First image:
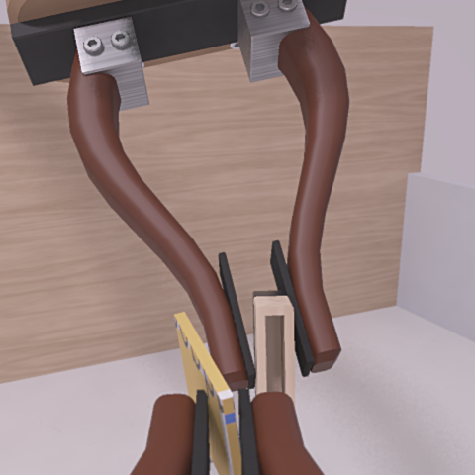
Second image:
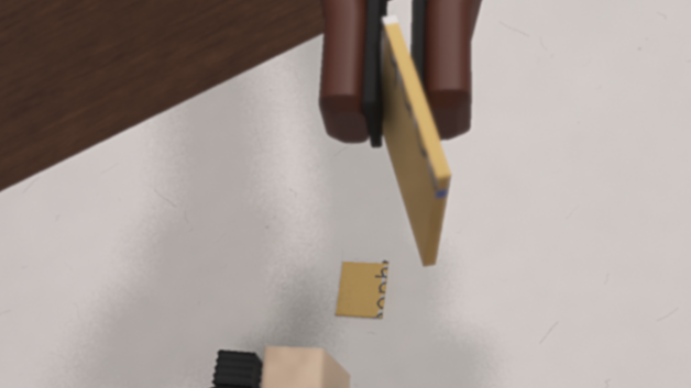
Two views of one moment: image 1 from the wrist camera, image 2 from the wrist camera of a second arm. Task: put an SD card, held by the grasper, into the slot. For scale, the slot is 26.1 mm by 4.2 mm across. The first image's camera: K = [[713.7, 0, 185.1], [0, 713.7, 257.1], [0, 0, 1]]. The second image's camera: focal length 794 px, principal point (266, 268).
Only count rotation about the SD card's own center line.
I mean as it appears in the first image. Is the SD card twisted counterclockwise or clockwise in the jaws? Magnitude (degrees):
6 degrees counterclockwise
